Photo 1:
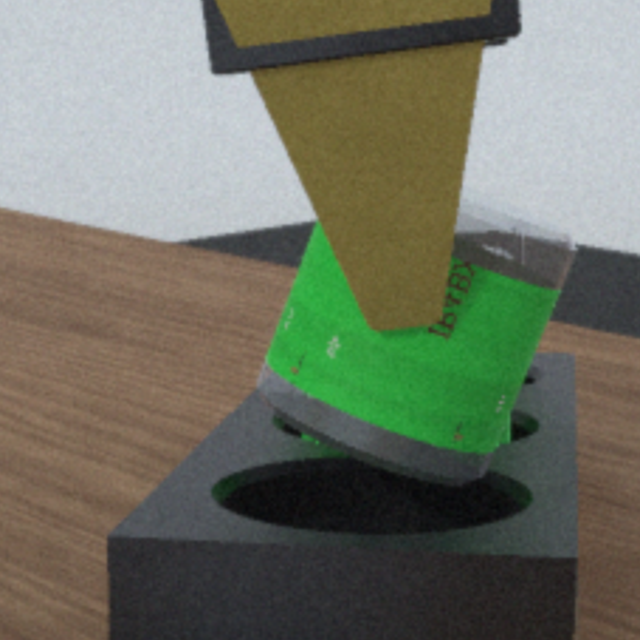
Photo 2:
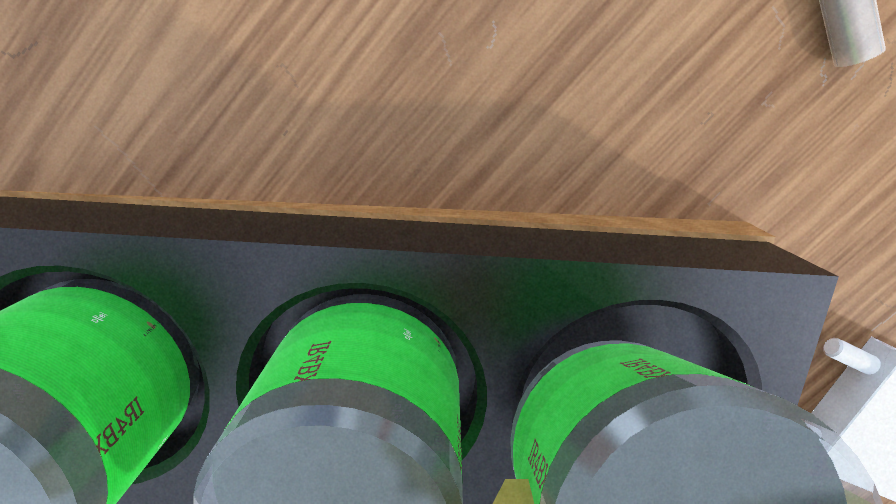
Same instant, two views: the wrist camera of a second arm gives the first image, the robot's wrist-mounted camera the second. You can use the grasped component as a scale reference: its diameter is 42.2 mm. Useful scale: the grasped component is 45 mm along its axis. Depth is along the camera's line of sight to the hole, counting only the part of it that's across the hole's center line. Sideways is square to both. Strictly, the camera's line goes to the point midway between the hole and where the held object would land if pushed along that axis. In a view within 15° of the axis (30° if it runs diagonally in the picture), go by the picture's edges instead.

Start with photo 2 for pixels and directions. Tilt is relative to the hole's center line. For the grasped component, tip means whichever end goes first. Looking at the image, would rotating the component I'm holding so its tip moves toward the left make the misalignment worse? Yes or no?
Yes
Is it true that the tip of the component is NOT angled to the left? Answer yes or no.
no
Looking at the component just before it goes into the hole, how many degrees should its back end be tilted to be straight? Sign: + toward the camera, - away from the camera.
-18°
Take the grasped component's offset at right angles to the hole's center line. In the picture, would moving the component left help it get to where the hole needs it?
No
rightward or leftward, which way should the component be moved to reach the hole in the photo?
rightward
